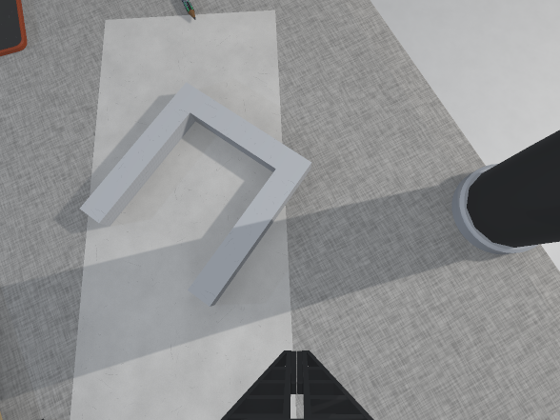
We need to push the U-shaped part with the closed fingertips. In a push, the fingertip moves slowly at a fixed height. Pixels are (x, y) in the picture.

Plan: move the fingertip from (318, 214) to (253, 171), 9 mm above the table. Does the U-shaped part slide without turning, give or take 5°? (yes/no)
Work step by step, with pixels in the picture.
In the picture, it goes mostly left.
The center of mass is at (210, 174).
The push's line passes above the center of mass.
Pushing left, above the center of mass, turns it counterclockwise.
Answer: no
